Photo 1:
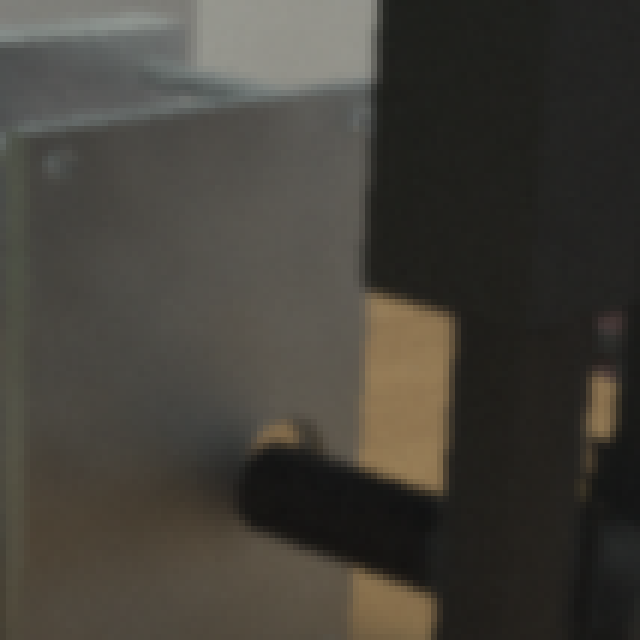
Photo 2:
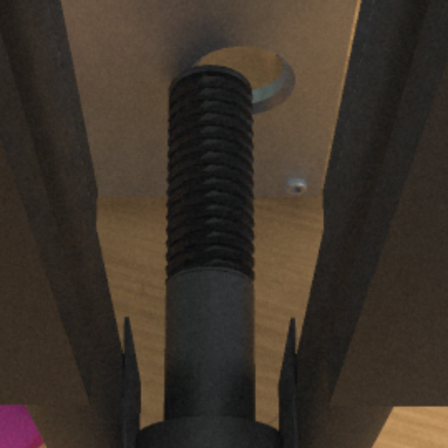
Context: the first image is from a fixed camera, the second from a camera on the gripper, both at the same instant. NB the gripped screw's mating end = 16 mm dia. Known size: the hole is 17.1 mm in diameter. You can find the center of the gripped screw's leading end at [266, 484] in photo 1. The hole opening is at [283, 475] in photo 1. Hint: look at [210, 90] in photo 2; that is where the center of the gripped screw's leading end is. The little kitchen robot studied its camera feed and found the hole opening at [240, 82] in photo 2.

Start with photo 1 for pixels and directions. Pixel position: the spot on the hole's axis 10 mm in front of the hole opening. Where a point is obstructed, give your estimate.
[328, 491]
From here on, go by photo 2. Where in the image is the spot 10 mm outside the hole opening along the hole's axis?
[241, 130]
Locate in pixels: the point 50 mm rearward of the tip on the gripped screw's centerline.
[209, 341]
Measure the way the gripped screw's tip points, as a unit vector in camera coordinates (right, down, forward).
[0.00, -0.96, 0.26]
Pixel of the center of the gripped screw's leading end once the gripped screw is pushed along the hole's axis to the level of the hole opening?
[210, 82]
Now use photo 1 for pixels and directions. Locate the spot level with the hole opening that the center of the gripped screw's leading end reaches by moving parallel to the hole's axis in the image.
[259, 482]
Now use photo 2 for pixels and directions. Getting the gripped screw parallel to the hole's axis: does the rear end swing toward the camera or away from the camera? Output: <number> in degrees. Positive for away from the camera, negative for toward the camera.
0
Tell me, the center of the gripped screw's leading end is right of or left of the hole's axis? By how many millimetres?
left, 5.6 mm
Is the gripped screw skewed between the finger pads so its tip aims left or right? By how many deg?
0 degrees
